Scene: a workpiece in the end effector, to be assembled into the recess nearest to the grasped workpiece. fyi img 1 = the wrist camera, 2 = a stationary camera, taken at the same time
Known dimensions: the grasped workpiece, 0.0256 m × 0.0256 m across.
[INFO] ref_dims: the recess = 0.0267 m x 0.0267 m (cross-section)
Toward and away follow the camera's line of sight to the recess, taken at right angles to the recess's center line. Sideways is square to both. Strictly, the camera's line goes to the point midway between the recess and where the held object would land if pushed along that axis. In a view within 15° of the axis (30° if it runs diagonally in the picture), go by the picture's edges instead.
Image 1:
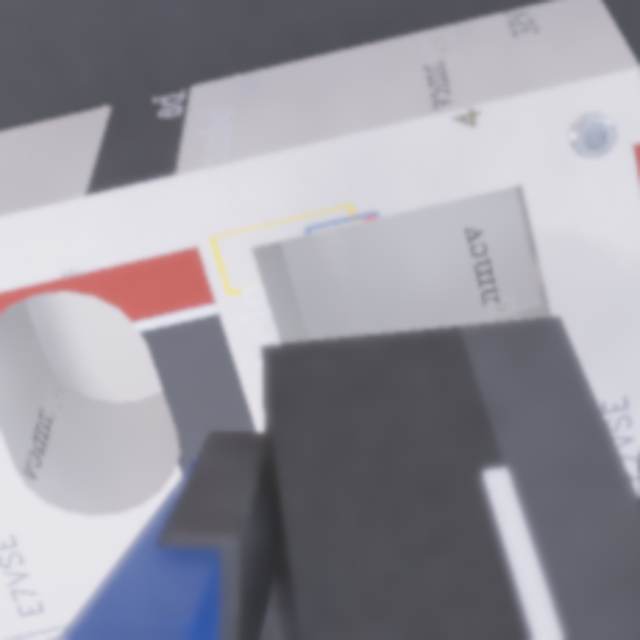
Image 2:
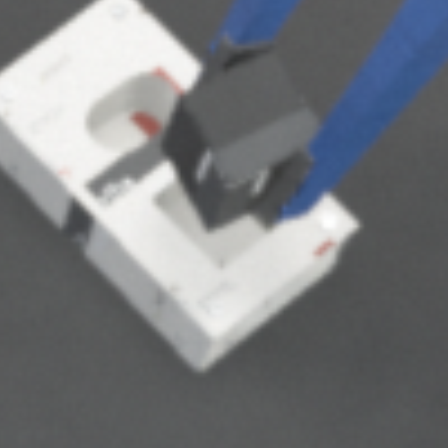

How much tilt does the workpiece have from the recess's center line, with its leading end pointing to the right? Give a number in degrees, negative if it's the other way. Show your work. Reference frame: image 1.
Leading end at [406, 436]
20 mm back along its center line: [455, 630]
If it were straight, that would be at [427, 610]
The difference has a component of 26.2 px to the right
At about 13.28 px/mm, that's 26.2 / 13.28 = 2.0 mm
Its back end leans asin(2.0 / 20) = 6° that way, so its leading end points to the left
Final answer: -6
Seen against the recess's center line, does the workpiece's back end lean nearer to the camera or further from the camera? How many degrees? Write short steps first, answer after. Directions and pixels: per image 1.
If it were straight, the workpiece would be seen about 39° from end-on
It's seen about 46° from end-on
Its back end leans 46 - 39 = 7° further from the camera, so its leading end points nearer to the camera
Final answer: Further, 7 deg
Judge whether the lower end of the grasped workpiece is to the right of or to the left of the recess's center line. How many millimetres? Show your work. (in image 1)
Leading end at [406, 436], recess at [416, 331]
Gap along the axis ≈ 15.0 mm
Pushed straight in, it lands at [395, 337]
Its miss has a component of 21.6 px to the left
Scale that way ≈ 10.14 px/mm
Offset = 21.6 / 10.14 = 2.1 mm
Final answer: Left, 2.1 mm
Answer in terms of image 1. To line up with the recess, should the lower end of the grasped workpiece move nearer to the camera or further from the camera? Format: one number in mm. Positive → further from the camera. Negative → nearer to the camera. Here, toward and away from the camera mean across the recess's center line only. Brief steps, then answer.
Image 1: leading end at [406, 436], recess at [416, 331]
Image 2: leading end at [228, 169], recess at [222, 204]
Let g be the gap along the axis, d the offset away from image 1's camera, and s the offset to the right in image 1
s ≈ -2.1 mm
In image 1 it looks 8.8 mm out along the axis: 0.57 g + 0.82 d + 0.01 s = 8.8
In image 2 it looks 8.4 mm out along the axis: 0.51 g - 0.72 d - 0.48 s = 8.4
Solving: g = 15.0 mm, d = 0.3 mm
Final answer: -0.3
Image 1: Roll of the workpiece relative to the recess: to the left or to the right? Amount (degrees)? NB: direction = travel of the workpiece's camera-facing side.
Right, 13 deg
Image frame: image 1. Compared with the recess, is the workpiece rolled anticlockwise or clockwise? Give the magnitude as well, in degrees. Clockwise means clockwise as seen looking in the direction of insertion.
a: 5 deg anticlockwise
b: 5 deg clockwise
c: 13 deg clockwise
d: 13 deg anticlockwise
c
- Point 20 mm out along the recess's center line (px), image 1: [435, 468]
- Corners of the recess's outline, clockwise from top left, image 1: [250, 247], [522, 183], [573, 410], [317, 467]
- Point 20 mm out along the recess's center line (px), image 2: [239, 164]
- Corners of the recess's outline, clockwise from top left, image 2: [148, 198], [225, 139], [297, 211], [220, 271]
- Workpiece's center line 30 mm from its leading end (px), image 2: [249, 122]
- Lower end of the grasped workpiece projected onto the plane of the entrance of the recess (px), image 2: [216, 198]
